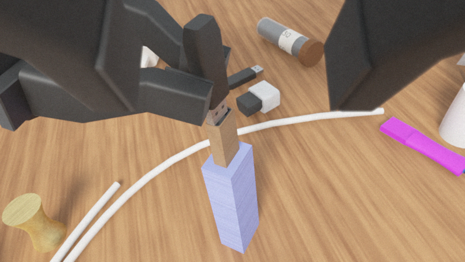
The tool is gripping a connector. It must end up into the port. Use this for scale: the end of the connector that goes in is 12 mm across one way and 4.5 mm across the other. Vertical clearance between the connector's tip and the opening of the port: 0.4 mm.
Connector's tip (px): (217, 117)
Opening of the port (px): (220, 115)
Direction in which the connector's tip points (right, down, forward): [0.11, 0.69, 0.72]
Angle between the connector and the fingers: 73°
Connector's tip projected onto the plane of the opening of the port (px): (217, 117)
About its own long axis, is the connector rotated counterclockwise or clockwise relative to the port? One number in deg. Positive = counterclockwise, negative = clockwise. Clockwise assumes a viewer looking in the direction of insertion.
-5
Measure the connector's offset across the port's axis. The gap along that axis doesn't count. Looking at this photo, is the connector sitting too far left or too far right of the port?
It's sitting too far left.
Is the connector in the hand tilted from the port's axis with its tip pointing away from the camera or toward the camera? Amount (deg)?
2° away
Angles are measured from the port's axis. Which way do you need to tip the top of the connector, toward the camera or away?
away
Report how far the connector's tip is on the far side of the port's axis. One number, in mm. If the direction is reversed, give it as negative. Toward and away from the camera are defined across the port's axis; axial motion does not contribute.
-1
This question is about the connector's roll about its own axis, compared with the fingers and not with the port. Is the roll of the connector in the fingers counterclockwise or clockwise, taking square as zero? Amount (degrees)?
18° clockwise
